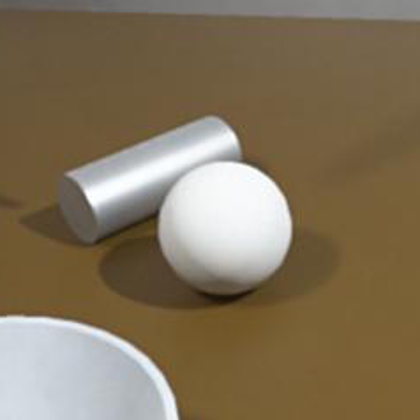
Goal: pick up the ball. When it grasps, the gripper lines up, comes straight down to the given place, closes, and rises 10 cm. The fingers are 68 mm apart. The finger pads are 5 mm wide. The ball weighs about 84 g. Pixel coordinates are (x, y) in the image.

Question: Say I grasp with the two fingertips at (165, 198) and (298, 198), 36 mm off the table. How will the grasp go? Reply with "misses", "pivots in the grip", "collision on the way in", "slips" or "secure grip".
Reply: slips
